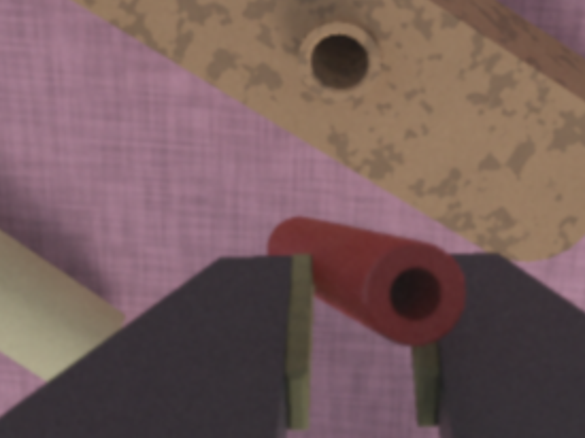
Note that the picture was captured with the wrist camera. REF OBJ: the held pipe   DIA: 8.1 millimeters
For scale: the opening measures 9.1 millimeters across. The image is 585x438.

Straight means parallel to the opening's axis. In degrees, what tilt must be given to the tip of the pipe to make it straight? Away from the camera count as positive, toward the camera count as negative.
-28°

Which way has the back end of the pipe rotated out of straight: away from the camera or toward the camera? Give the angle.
Toward the camera, 28°

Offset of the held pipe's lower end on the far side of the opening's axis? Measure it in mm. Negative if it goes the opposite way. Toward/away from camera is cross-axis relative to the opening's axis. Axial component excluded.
+8.2
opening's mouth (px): (339, 62)
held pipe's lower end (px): (299, 249)
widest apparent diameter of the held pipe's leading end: 67 px
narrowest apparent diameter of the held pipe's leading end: 65 px
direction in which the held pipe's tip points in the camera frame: [-0.25, 0.00, 0.97]
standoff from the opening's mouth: 45.0 mm
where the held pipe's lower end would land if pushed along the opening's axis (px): (334, 112)
